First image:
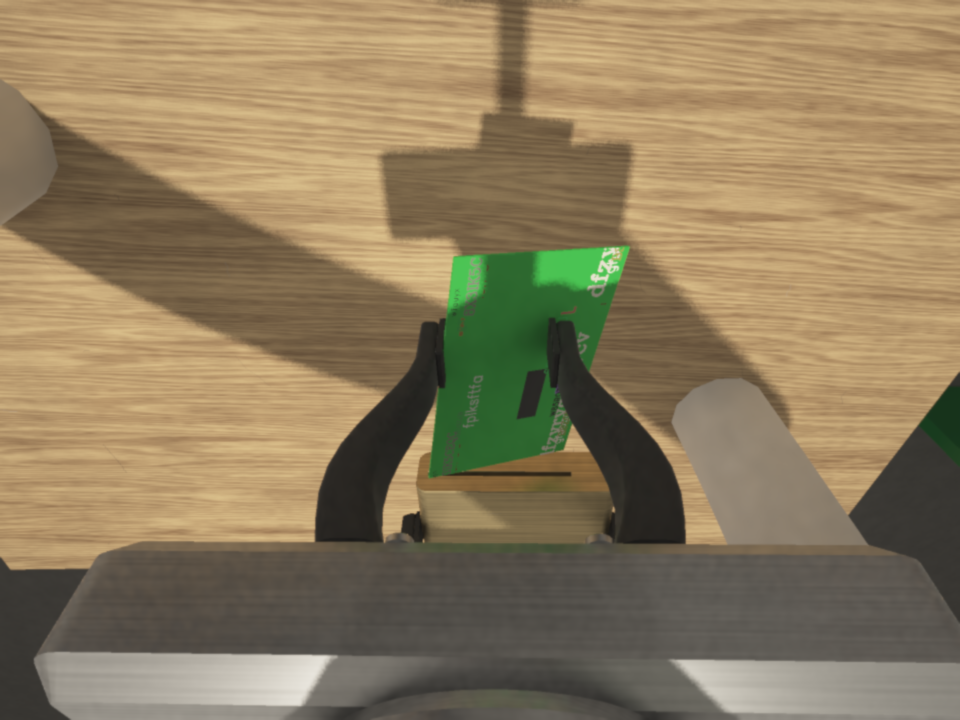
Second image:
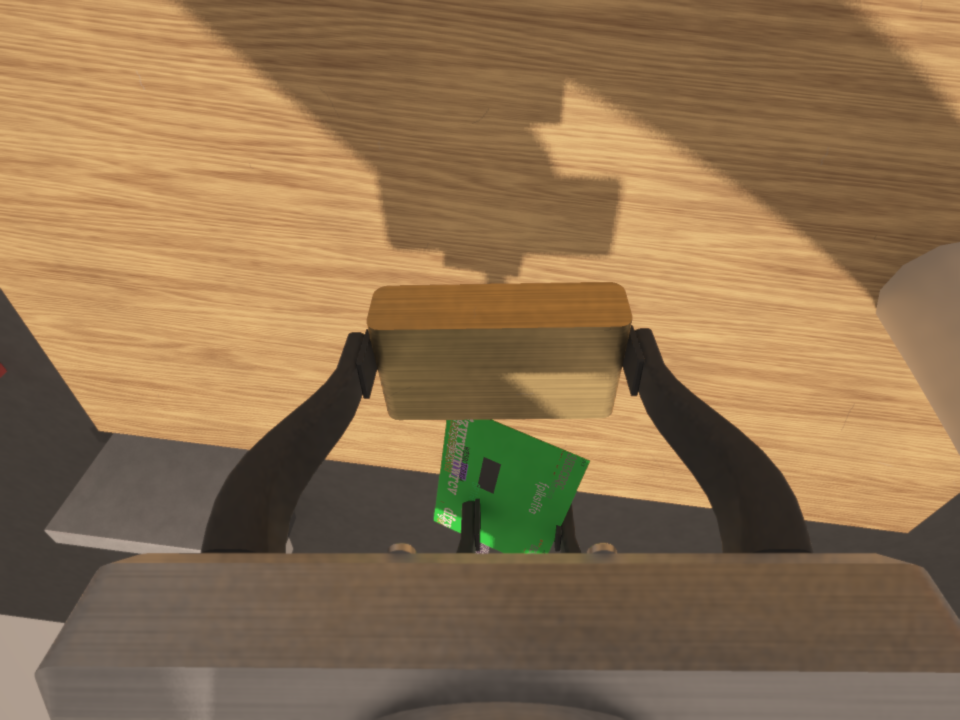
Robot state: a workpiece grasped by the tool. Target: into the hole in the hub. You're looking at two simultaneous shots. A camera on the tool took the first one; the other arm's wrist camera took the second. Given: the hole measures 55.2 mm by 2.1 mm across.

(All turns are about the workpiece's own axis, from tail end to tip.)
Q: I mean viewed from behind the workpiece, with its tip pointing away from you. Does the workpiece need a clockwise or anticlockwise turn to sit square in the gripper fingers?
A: Clockwise
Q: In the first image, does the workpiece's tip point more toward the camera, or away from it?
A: Away
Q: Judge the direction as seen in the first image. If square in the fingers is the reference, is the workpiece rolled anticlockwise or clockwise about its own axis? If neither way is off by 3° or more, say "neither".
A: Anticlockwise
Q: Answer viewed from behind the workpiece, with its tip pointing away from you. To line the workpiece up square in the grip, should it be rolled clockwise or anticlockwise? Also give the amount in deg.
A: Clockwise, 23°
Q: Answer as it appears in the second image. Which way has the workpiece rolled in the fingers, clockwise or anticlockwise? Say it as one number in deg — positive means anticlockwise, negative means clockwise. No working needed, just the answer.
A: -23
